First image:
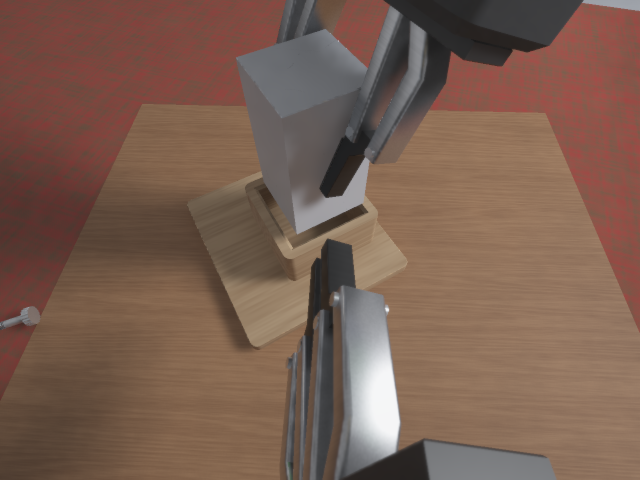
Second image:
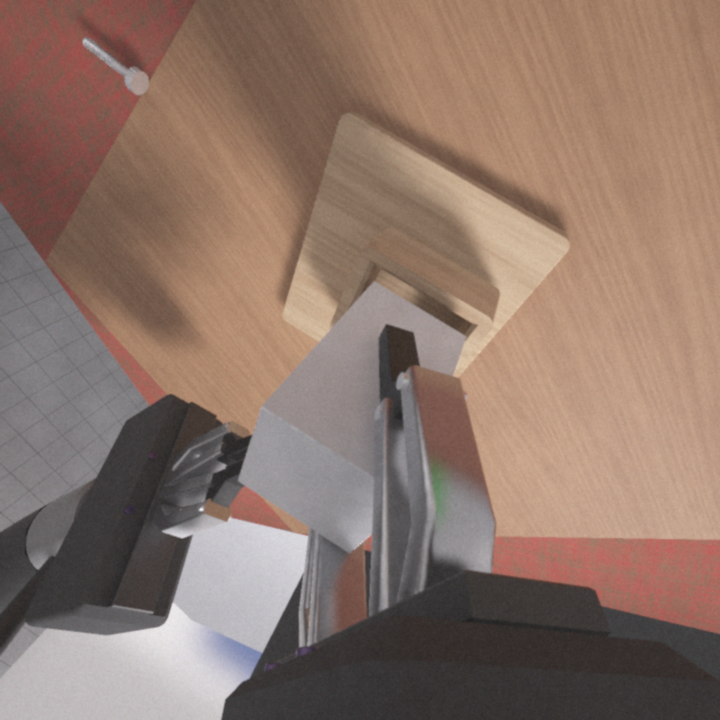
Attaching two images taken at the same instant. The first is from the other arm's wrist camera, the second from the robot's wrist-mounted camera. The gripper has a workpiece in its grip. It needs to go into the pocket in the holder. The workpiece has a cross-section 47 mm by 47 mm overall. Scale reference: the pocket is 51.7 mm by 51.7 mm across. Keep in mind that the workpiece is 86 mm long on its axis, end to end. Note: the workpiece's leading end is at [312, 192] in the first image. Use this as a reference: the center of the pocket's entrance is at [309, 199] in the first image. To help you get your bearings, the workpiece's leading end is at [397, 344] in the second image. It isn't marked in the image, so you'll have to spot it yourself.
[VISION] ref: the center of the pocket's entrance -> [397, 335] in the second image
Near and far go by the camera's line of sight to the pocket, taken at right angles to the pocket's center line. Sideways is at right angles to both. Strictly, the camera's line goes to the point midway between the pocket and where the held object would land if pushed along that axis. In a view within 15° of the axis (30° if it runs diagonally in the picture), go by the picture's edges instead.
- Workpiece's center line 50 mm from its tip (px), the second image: [356, 413]
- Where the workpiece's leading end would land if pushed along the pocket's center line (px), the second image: [401, 338]
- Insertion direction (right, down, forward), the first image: [0.01, 0.53, 0.85]

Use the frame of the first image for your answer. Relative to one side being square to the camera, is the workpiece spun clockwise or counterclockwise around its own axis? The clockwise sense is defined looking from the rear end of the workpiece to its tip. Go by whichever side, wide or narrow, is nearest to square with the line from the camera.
Counterclockwise
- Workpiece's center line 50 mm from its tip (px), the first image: [309, 132]
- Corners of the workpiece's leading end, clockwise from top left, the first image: [263, 182], [325, 156], [363, 203], [296, 234]
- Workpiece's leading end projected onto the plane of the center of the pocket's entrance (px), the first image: [312, 198]

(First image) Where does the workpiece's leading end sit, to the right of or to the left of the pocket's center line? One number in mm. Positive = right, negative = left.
2.0

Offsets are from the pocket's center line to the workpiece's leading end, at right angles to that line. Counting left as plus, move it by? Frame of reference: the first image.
2.0 mm
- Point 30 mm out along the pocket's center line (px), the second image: [375, 370]
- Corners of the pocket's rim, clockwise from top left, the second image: [372, 266], [472, 325], [418, 394], [336, 343]
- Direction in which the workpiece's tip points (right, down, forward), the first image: [0.01, 0.53, 0.85]
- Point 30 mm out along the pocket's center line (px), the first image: [307, 168]

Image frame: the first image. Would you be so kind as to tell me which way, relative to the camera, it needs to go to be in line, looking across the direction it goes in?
Toward the camera

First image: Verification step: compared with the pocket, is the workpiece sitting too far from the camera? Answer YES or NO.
YES
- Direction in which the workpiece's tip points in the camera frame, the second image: [0.39, -0.55, 0.74]
